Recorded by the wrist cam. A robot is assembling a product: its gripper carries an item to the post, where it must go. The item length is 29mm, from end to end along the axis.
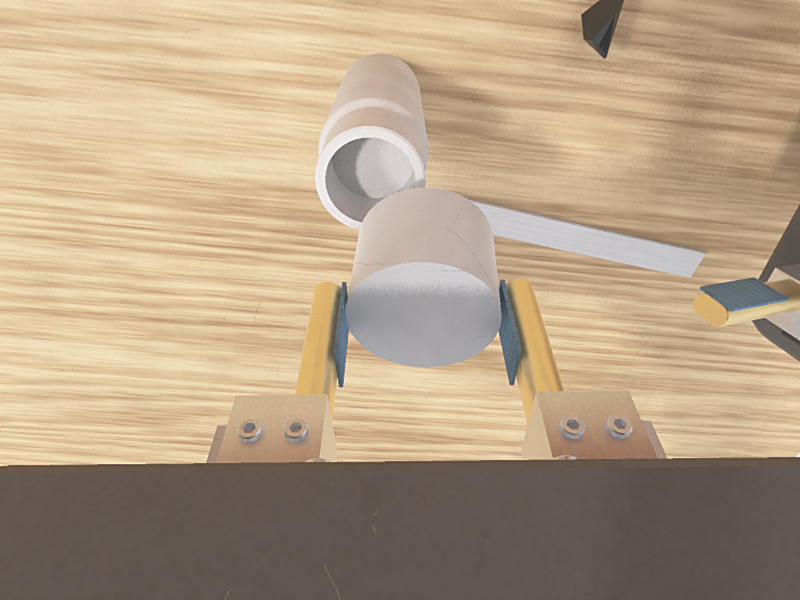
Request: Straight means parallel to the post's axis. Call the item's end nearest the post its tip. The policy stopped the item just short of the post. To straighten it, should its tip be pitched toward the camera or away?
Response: Its tip should be pitched away from the camera.
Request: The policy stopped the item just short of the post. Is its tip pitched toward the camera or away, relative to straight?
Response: Its tip is pitched toward the camera.
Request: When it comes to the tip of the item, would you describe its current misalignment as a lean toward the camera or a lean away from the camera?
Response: Toward
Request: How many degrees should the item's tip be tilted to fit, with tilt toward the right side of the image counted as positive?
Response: -3.5°
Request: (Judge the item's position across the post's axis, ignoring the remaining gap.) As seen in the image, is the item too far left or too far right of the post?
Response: Too far right
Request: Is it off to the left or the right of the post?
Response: right
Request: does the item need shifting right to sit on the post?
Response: no
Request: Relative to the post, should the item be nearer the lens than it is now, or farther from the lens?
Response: Nearer
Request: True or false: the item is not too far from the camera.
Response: False
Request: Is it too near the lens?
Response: No
